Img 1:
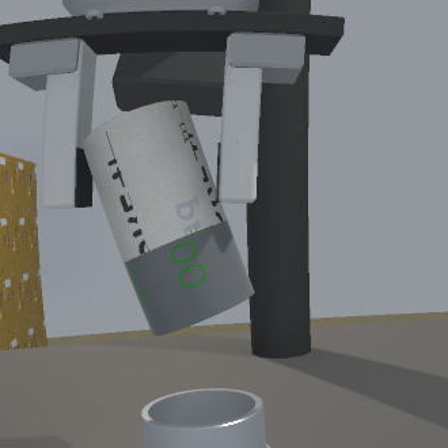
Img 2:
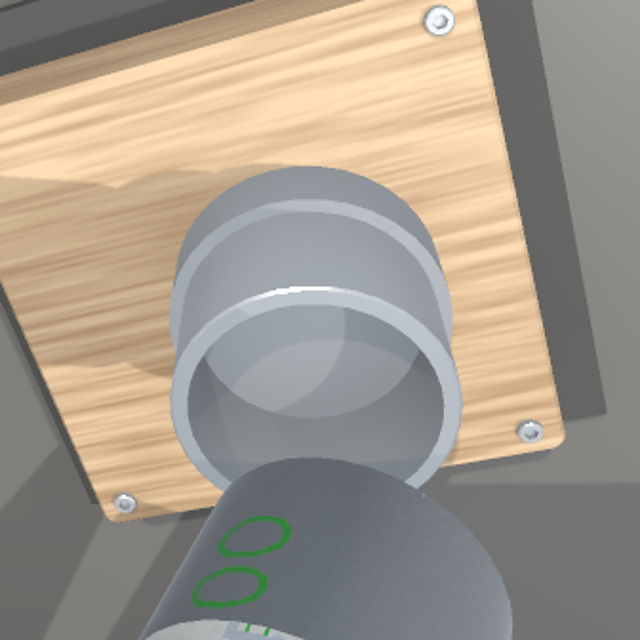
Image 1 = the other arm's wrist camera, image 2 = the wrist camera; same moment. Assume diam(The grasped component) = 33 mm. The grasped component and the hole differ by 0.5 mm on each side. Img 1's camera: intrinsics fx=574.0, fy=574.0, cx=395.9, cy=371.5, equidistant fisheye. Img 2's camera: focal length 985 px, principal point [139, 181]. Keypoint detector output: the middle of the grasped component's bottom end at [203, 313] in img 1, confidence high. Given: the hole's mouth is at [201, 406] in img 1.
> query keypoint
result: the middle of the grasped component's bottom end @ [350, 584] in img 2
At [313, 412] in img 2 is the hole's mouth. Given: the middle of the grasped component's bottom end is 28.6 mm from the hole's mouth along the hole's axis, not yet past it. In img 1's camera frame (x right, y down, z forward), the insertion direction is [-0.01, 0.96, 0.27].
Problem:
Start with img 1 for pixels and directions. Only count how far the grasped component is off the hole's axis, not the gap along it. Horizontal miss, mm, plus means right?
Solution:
3 mm
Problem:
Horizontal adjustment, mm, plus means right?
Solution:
-3 mm
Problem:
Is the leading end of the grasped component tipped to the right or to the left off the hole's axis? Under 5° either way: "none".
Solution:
right
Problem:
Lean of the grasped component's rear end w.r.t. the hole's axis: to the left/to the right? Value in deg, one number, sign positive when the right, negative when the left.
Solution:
-19
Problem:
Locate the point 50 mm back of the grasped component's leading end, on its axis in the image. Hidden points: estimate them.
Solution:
[145, 157]
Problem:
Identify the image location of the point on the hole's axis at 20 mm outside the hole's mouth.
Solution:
[196, 342]
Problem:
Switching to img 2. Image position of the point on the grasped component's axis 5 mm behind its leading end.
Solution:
[338, 618]
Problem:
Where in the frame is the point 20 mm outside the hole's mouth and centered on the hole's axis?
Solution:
[320, 522]
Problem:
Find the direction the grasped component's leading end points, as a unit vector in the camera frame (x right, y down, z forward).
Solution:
[0.43, -0.37, 0.82]
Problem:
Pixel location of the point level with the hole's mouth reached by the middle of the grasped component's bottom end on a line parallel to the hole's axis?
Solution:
[335, 414]
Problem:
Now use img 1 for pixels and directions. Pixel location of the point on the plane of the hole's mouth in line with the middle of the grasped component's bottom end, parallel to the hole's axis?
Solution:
[210, 405]
